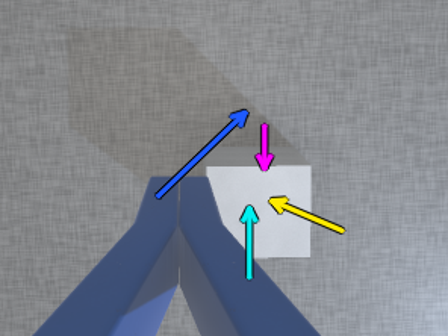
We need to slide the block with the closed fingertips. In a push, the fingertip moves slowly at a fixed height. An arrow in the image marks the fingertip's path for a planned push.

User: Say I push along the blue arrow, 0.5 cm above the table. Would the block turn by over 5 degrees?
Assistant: Yes
